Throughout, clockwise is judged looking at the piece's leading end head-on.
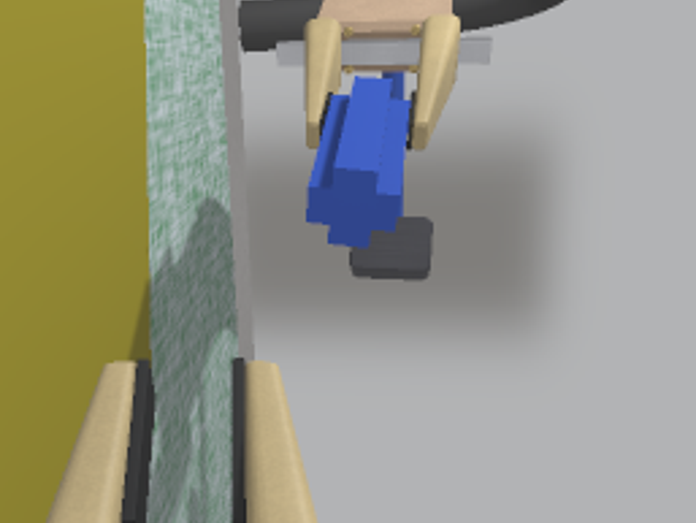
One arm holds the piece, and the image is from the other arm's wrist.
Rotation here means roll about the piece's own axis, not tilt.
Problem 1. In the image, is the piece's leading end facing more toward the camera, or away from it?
toward
